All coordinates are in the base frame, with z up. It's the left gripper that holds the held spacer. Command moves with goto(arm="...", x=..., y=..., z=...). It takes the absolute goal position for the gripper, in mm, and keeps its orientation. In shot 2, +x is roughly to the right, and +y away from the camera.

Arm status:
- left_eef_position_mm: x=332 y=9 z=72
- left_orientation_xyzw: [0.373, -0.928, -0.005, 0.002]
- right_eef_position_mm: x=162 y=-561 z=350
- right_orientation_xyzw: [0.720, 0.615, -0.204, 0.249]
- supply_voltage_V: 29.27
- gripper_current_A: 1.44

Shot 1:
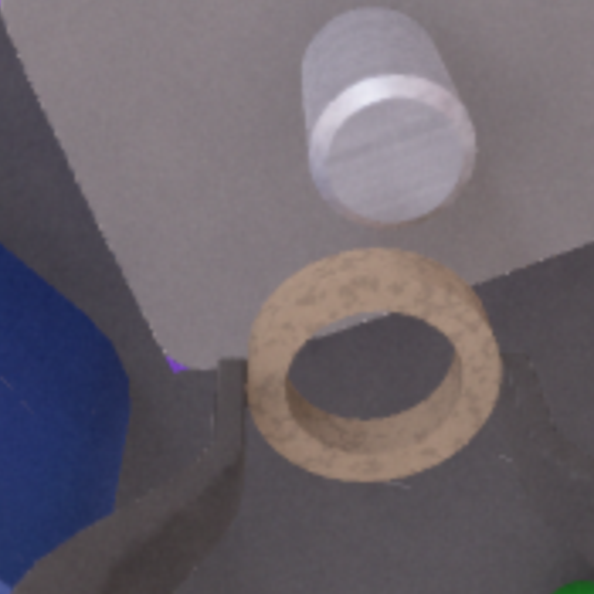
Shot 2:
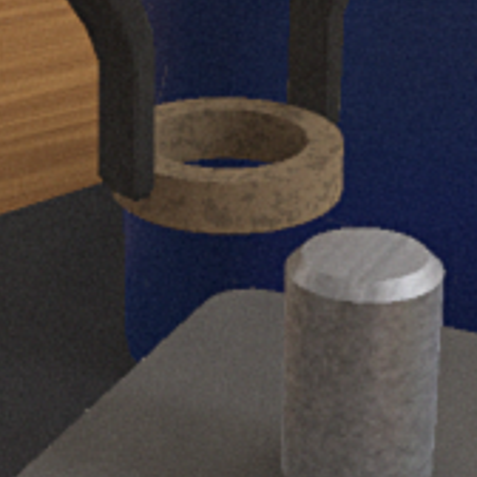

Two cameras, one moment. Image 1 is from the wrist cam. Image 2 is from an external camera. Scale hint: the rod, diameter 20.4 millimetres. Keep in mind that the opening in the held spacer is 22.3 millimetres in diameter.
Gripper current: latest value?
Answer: 1.44 A
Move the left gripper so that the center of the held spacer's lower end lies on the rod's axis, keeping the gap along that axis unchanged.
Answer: goto(arm="left", x=350, y=-12, z=72)
